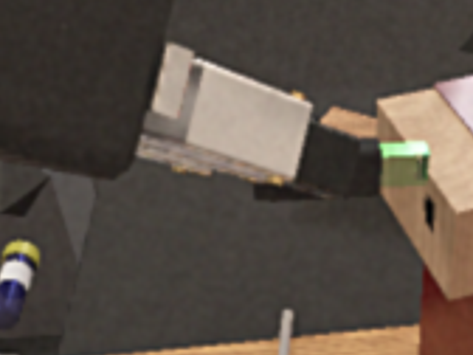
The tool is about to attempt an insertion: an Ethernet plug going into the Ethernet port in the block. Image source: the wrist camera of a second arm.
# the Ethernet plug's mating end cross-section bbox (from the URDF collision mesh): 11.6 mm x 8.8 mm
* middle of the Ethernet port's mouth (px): (430, 213)
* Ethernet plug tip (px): (426, 163)
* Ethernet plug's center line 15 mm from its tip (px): (378, 166)
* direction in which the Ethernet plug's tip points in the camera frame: [0.99, -0.07, 0.11]
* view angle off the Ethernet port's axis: 70 deg
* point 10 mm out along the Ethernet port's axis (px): (401, 220)
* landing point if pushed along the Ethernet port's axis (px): (430, 162)
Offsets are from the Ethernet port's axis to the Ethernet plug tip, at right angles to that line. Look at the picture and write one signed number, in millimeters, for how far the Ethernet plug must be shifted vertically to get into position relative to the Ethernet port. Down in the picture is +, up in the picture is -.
+15.5 mm
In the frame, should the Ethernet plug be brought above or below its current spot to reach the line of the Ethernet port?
Below
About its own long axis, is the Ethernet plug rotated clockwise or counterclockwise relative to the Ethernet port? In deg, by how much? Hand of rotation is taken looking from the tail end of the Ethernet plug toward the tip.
Can't tell exactly from this view: probably between 13 deg clockwise and 22 deg counterclockwise. I'd look again from closer, or from another side.
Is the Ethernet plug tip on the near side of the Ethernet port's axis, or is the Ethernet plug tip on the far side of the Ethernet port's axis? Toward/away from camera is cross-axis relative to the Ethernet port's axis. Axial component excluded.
near side
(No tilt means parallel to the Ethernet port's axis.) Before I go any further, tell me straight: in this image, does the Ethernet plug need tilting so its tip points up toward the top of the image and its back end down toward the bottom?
Yes
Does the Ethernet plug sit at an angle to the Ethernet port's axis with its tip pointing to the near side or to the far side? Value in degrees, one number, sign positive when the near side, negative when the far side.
6
